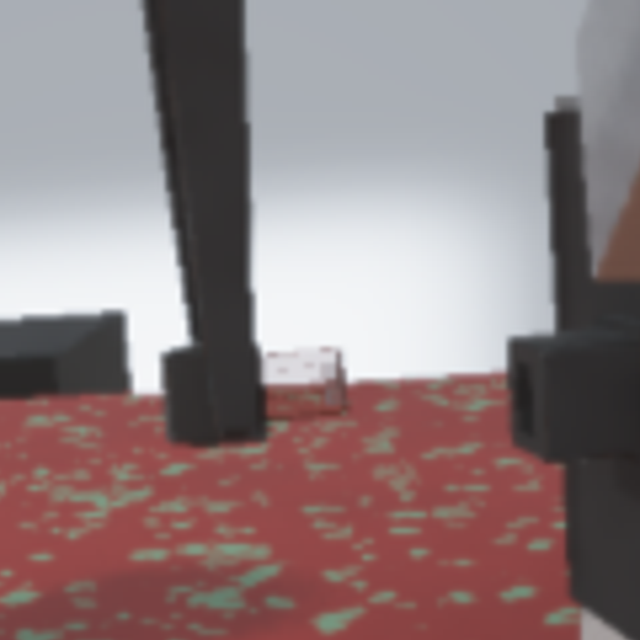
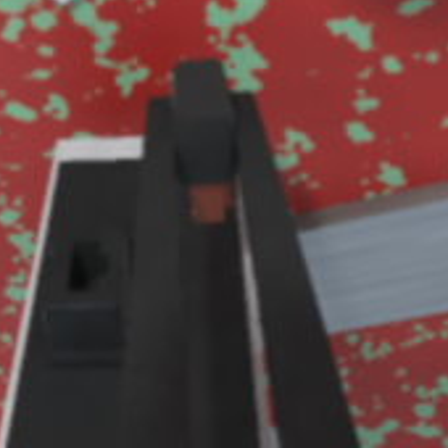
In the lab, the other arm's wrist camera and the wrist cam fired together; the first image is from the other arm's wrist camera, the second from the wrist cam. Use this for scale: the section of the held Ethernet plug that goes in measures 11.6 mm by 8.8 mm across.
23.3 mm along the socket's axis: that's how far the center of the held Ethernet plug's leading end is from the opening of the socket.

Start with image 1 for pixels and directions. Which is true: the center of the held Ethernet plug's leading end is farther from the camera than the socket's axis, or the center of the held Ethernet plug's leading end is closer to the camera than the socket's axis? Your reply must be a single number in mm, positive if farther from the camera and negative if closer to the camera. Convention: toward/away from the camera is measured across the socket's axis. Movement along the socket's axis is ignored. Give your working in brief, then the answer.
Image 1: tip at (342, 379), socket at (525, 399)
Image 2: tip at (206, 198), socket at (84, 265)
Let g be the gap along the axis, d the offset away from image 1's camera, and s the offset downward in image 1
s ≈ -6.5 mm
In image 1 it looks 31.4 mm out along the axis: 0.95 g + 0.32 d = 31.4
In image 2 it looks 28.5 mm across the axis (right is positive): 0.99 d + 0.11 s = 28.5
Solving: g = 23.1 mm, d = 29.5 mm
Answer: 29.5
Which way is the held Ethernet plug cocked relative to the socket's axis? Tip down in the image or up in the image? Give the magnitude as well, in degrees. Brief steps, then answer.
Tip at (342, 379)
30 mm back along its center line: (176, 396)
If it were straight, that would be at (176, 396)
The difference has a component of 0.0 px down in the image
At about 5.65 px/mm, that's 0.0 / 5.65 = 0.0 mm
Its tail end leans asin(0.0 / 30) = 0° that way
Answer: 0°
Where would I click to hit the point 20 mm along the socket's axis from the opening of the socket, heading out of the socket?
(406, 411)
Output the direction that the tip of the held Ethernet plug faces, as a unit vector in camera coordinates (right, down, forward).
[0.99, -0.10, 0.11]
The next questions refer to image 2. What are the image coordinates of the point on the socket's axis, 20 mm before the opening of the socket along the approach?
(75, 206)
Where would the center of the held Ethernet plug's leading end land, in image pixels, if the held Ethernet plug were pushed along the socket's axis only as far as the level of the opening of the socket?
(210, 268)
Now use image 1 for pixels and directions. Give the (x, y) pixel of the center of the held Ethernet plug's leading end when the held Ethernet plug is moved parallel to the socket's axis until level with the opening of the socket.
(468, 366)
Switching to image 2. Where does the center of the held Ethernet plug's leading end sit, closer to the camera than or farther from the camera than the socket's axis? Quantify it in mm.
Closer, 5.9 mm
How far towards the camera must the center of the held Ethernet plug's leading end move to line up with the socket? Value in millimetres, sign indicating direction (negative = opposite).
-5.9
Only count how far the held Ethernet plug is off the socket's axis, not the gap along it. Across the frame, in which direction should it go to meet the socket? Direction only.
left
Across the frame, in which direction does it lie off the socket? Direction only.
right
